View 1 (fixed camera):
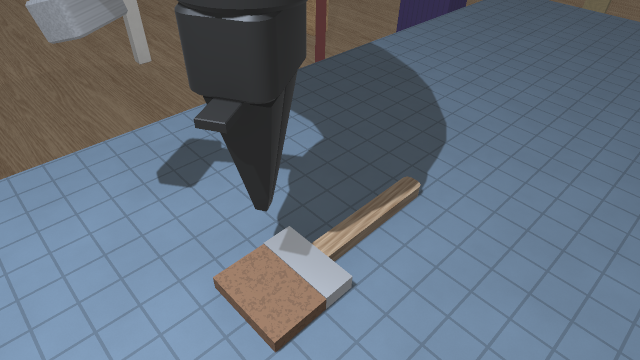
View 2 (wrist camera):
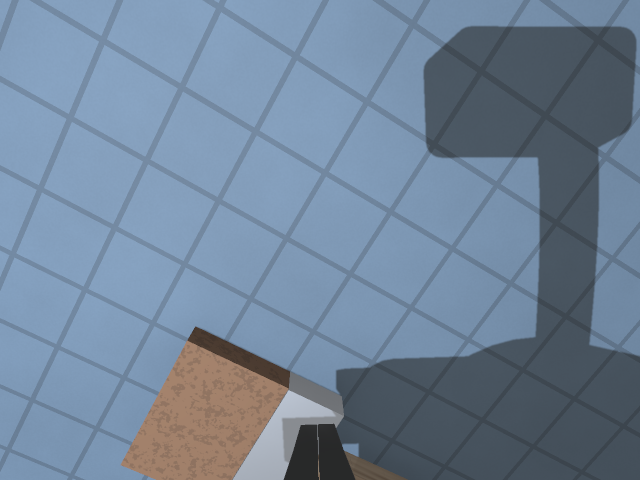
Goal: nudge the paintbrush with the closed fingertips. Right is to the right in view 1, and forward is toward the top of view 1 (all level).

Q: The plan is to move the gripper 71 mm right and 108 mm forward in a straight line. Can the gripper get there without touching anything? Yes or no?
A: Yes
